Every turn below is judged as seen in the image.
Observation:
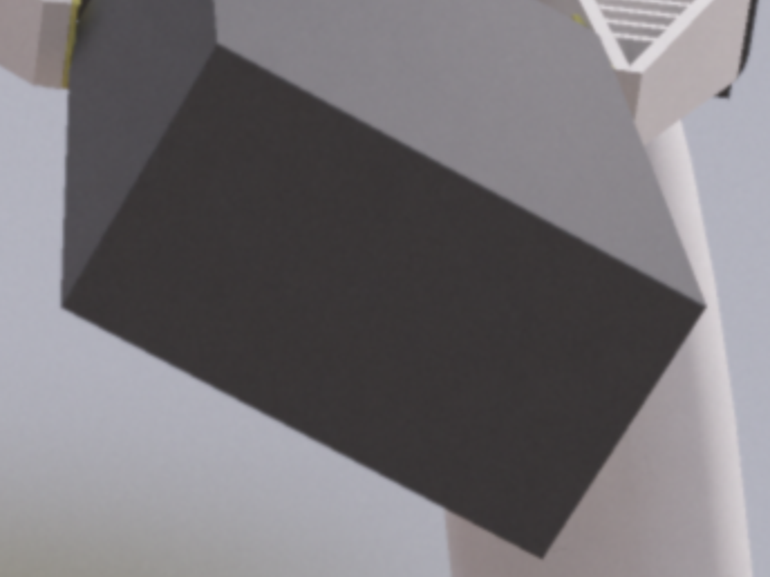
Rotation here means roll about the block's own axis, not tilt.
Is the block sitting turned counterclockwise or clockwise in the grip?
clockwise
